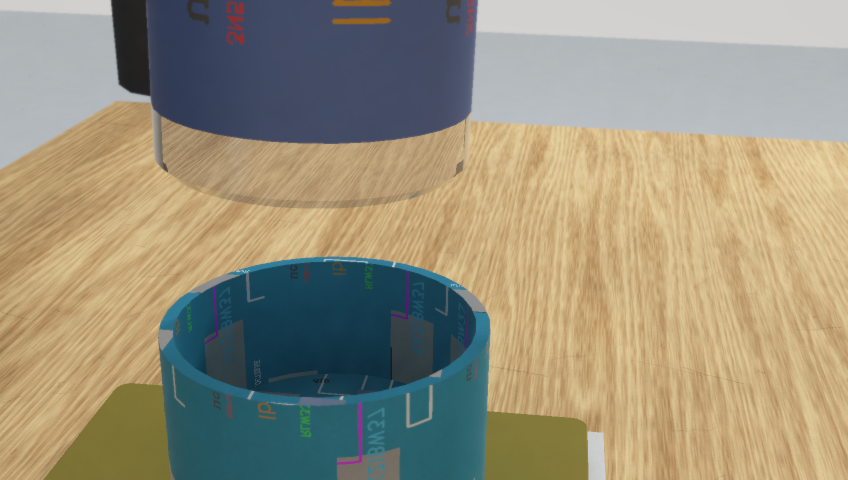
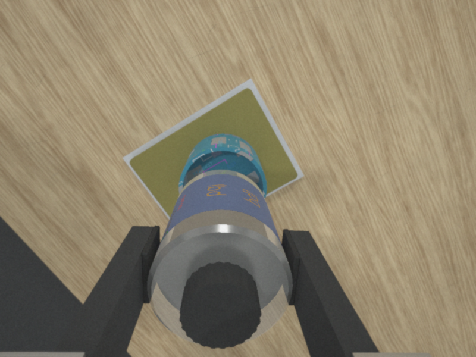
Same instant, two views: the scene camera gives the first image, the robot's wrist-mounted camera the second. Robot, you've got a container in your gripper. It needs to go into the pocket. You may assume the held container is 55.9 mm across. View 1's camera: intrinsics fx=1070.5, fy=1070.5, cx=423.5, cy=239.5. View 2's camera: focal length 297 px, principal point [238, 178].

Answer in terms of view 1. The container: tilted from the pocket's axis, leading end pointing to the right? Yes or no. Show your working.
Leading end at [313, 161]
20 mm back along its center line: [314, 50]
If it were straight, that would be at [310, 51]
The difference has a component of 3.7 px to the right
At about 5.78 px/mm, that's 3.7 / 5.78 = 0.6 mm
Its rear end leans asin(0.6 / 20) = 2° that way, so its leading end points to the left
So: no
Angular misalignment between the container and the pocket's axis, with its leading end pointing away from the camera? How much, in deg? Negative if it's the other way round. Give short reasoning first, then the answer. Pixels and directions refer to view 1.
Leading end at [313, 161]
20 mm back along its center line: [314, 50]
If it were straight, that would be at [310, 51]
The difference has a component of 0.4 px further from the camera
At about 1.22 px/mm, that's 0.4 / 1.22 = 0.3 mm
Its rear end leans asin(0.3 / 20) = 1° that way, so its leading end points nearer to the camera
So: -1
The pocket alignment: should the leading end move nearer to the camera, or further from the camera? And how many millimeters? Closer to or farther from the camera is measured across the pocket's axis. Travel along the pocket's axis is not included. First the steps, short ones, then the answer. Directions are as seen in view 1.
View 1: leading end at [313, 161], pocket at [326, 320]
View 2: leading end at [221, 211], pocket at [223, 189]
Let g be the gap along the axis, d the offset away from view 1's camera, and s the offset to the right in view 1
s ≈ -1.7 mm
In view 1 it looks 28.8 mm out along the axis: 0.9 g + 0.44 d = 28.8
In view 2 it looks 13.7 mm out along the axis: 0.37 g - 0.65 d - 0.67 s = 13.7
Solving: g = 32.4 mm, d = -0.9 mm
So: 0.9 mm further
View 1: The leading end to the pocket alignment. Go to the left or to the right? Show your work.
Leading end at [313, 161], pocket at [326, 320]
Gap along the axis ≈ 32.5 mm
Pushed straight in, it lands at [317, 322]
Its miss has a component of 8.7 px to the left
Scale that way ≈ 5.22 px/mm
Offset = 8.7 / 5.22 = 1.7 mm
So: right
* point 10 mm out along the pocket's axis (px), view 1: [325, 273]
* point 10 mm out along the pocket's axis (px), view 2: [222, 195]
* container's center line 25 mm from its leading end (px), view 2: [221, 231]
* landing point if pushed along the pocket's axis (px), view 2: [222, 192]
